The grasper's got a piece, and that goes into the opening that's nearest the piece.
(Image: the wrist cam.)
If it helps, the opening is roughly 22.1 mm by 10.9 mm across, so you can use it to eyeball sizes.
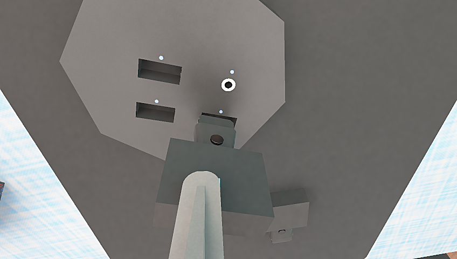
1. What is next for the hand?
Swing the piece's rear end 3° right, pivoting on its tip. Shift the piece 1.8 mm right and 1.9 mm farther from the camera. Then push it straight in.

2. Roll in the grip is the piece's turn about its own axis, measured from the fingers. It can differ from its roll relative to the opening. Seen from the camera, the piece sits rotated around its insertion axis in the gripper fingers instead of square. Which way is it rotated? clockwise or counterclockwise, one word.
clockwise

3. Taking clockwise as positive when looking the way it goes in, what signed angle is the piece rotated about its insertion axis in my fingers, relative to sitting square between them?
15°

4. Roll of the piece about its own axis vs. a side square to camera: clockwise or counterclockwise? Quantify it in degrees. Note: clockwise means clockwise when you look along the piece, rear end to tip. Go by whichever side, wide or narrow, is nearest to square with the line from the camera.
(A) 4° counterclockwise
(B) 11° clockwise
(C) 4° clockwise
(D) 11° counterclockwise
B
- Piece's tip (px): (214, 122)
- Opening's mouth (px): (217, 122)
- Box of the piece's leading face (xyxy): [199, 114, 230, 129]
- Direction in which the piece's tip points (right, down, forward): [-0.03, -0.61, 0.80]
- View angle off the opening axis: 36°
